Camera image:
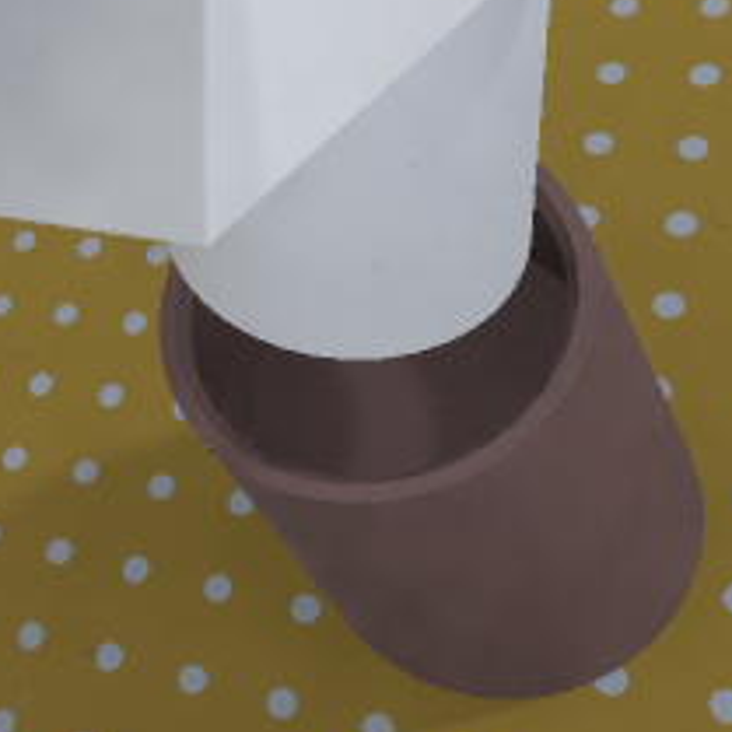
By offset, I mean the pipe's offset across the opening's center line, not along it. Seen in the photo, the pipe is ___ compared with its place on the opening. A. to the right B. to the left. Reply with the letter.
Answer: A

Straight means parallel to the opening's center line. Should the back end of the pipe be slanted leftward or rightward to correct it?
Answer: It should be slanted leftward.

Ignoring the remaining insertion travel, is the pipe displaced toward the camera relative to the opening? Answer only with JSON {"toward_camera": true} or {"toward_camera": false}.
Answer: {"toward_camera": false}
